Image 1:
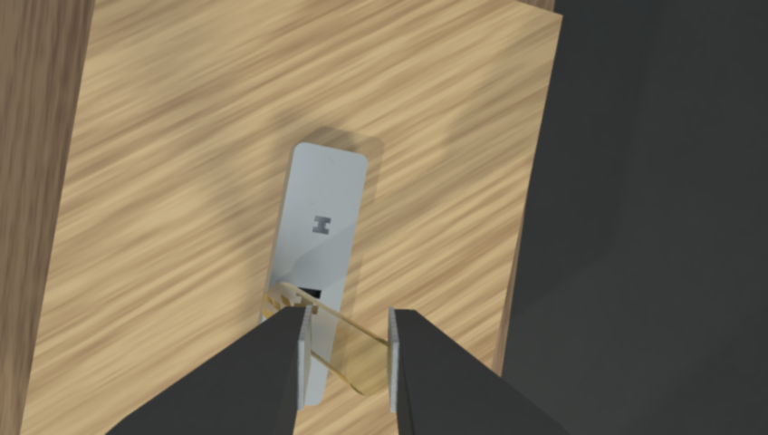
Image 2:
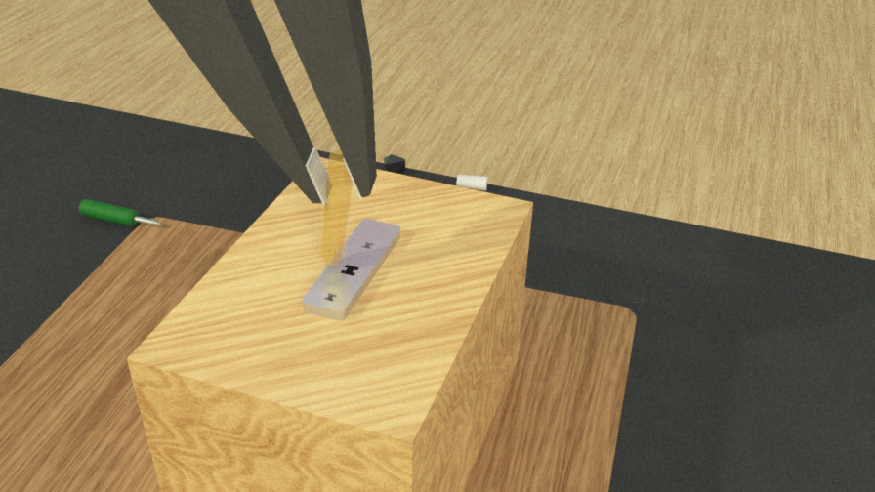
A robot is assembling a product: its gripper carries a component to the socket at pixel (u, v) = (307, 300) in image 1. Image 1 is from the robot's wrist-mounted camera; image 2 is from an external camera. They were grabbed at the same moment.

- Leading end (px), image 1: [276, 300]
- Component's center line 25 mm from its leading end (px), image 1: [307, 321]
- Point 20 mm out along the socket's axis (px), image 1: [324, 317]
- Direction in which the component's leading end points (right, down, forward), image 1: [-0.45, -0.11, 0.89]
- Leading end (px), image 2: [331, 261]
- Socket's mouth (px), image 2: [349, 270]
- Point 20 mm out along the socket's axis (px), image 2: [348, 237]
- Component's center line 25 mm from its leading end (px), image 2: [335, 221]
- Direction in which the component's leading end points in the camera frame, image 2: [-0.15, 0.78, 0.61]
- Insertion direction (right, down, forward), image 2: [-0.02, 0.80, 0.59]
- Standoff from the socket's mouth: 2.8 mm
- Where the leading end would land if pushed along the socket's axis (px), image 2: [332, 266]
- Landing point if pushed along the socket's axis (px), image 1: [274, 297]
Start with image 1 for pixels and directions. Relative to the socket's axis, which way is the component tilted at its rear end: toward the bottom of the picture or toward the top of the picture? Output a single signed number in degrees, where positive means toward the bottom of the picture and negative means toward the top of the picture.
+1
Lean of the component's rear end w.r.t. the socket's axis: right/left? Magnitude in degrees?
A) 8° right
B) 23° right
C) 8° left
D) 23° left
A
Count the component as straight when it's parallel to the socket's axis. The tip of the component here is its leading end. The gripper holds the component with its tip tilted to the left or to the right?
The tip is tilted to the left.
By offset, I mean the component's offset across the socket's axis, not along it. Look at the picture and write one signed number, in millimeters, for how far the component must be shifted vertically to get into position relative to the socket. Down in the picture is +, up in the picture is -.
+1.6 mm
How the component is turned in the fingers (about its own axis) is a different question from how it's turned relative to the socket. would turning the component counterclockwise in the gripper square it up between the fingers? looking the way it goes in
no
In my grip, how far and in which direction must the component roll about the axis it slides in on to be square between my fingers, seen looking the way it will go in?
15° clockwise
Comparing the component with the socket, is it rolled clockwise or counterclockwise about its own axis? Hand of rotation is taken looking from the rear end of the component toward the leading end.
Counterclockwise
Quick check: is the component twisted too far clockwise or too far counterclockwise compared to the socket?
counterclockwise
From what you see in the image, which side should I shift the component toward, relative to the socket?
The right
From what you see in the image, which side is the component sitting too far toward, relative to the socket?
The left
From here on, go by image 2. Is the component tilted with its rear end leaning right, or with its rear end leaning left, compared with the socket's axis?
Right
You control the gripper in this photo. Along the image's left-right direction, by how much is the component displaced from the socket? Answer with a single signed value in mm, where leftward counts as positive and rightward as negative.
+8.7 mm
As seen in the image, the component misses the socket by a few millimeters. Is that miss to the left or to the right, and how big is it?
To the left, 8.7 mm
